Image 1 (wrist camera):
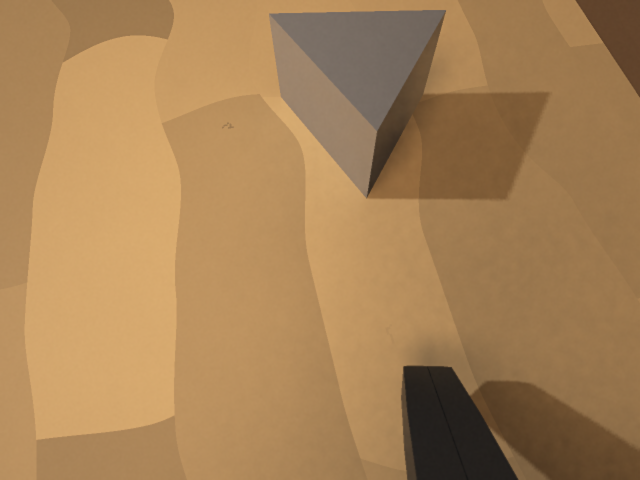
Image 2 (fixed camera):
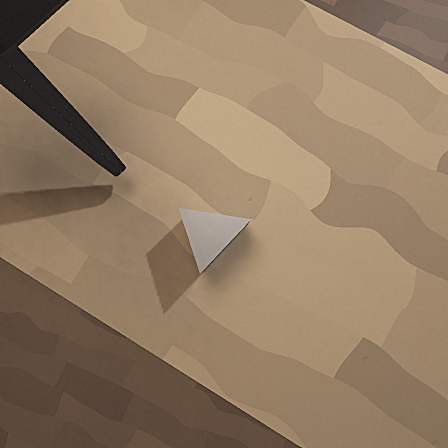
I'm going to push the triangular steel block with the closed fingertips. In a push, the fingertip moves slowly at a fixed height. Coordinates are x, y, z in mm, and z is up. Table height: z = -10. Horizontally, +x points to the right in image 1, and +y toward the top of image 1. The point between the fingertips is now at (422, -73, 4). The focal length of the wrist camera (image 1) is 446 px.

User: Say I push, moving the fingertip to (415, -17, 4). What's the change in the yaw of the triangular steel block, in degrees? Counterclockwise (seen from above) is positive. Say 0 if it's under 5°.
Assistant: 0

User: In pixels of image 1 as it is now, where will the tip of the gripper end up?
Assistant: (373, 149)

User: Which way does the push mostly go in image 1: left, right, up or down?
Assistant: up
